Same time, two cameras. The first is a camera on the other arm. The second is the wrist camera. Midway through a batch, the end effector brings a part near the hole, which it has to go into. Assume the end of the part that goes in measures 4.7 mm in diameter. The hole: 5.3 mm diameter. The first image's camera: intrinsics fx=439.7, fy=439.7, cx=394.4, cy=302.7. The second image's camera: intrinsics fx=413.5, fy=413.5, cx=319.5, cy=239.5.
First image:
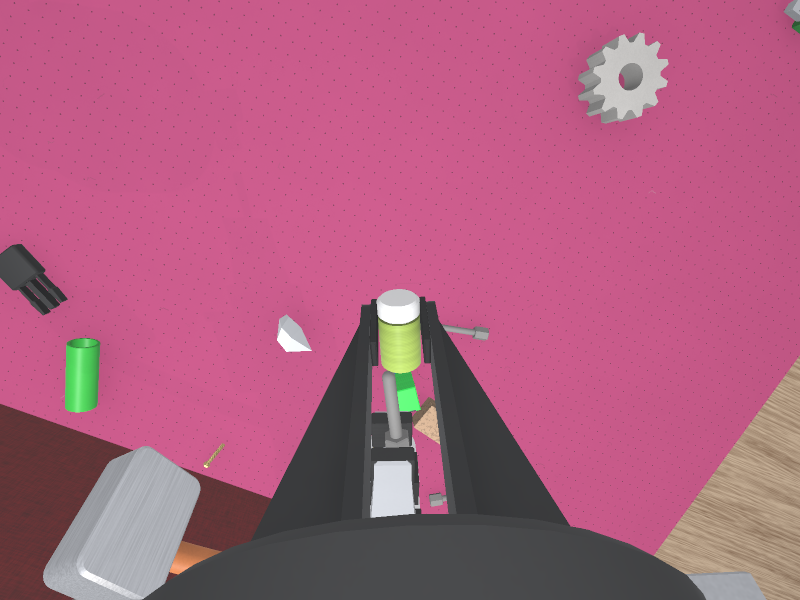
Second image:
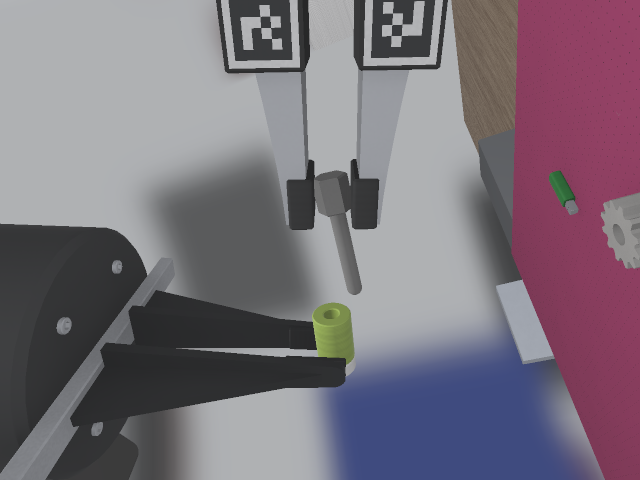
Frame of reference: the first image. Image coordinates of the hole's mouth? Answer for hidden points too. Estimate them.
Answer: (401, 361)
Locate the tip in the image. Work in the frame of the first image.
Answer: (387, 371)
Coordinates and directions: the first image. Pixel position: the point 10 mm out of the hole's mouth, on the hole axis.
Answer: (402, 385)
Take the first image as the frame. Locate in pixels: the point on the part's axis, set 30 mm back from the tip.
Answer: (396, 438)
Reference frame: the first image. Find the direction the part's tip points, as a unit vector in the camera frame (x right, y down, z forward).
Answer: [-0.11, -0.92, -0.38]
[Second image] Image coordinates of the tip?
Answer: (355, 293)
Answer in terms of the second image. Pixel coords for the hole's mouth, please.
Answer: (331, 313)
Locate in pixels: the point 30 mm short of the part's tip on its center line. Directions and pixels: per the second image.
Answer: (335, 204)
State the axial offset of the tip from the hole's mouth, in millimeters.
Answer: 10.7 mm
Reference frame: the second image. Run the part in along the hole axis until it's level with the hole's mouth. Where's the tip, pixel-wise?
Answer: (358, 320)
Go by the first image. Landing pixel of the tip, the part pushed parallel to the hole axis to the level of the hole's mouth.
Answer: (386, 346)
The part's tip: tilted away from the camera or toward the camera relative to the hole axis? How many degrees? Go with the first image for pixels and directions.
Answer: away, 7 degrees
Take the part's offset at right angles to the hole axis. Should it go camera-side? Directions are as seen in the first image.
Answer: Yes.
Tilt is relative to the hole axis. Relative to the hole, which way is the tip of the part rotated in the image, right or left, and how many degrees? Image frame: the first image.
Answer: Left, 3 degrees
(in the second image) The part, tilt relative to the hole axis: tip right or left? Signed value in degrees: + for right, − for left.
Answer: 7
